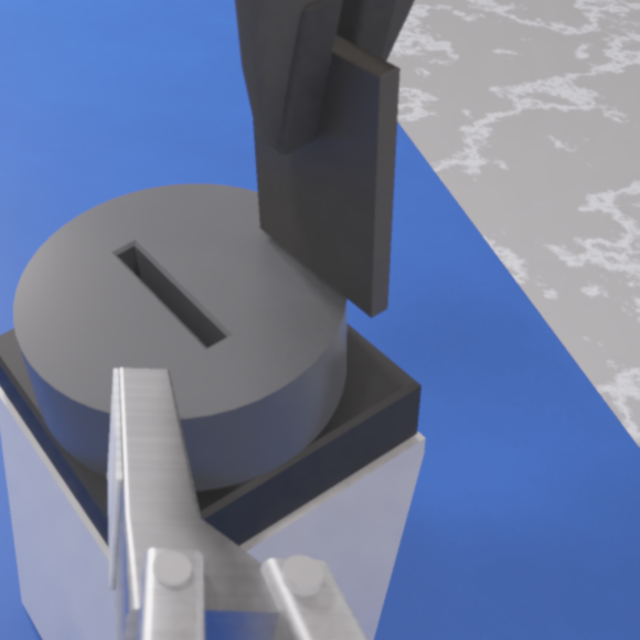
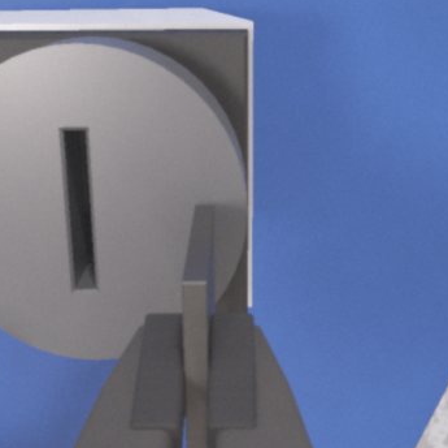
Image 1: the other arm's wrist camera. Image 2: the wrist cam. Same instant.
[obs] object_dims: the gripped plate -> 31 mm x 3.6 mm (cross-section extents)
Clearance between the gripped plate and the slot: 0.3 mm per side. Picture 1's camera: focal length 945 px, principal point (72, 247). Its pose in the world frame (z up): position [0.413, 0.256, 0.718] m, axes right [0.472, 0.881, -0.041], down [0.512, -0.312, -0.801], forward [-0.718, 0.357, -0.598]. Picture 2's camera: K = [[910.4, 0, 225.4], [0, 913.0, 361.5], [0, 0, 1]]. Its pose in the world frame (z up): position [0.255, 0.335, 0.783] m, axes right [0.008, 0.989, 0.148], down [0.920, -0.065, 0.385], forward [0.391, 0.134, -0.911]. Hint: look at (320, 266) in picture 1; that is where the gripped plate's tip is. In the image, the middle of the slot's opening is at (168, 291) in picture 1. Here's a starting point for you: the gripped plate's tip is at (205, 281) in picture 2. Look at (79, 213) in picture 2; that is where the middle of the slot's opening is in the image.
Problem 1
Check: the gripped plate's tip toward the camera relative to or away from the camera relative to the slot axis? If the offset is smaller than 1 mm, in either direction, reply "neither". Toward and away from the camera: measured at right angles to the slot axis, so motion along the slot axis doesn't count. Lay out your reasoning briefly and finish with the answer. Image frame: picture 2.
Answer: Picture 2: tip at (205, 281), slot at (79, 213)
Picture 1: tip at (320, 266), slot at (168, 291)
Let g be the gap along the axis, d the offset away from picture 2's camera, and s the offset to the right in picture 2
s ≈ 27.7 mm
In picture 2 it looks -2.7 mm out along the axis: 0.29 g + 0.92 d - 0.25 s = -2.7
In picture 1 it looks 0.1 mm out along the axis: 0.72 g - 0.69 d + 0.08 s = 0.1
Solving: g = 1.1 mm, d = 4.2 mm
Answer: away
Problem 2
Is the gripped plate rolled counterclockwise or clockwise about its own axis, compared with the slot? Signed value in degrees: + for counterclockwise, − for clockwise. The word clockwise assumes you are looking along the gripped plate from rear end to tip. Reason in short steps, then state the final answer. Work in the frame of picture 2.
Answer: Across its tip, its midline runs from (196, 281) to (214, 281)
Matched to the slot, that would run from (196, 281) to (214, 281)
So it's rolled about 0°
Answer: 0
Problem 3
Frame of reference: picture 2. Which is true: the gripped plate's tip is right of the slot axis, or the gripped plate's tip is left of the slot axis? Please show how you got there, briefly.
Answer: Tip at (205, 281), slot at (79, 213)
Gap along the axis ≈ 1.3 mm
Pushed straight in, it lands at (206, 279)
Its miss has a component of 140.8 px right
Scale that way ≈ 5.08 px/mm
Offset = 140.8 / 5.08 = 27.7 mm
Answer: right
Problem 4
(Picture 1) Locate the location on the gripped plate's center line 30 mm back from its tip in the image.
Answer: (318, 132)
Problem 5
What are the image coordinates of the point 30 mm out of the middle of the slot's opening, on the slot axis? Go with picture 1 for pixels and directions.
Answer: (147, 163)
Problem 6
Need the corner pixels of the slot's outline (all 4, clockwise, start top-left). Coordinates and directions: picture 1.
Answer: (115, 252), (134, 243), (227, 334), (207, 345)
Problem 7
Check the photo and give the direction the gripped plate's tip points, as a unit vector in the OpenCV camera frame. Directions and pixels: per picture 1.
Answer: [0.18, 0.74, 0.65]
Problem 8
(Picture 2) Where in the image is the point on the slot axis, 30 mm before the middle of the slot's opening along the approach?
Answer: (51, 257)
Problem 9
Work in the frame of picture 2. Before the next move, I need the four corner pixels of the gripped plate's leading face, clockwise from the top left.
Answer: (195, 204), (213, 204), (215, 353), (198, 353)
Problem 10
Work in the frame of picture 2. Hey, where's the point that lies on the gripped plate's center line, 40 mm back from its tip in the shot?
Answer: (198, 359)
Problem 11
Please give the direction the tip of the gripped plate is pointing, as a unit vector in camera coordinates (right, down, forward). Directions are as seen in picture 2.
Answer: [0.01, -0.39, 0.92]
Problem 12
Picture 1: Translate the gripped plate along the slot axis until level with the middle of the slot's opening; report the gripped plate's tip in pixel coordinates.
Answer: (320, 271)
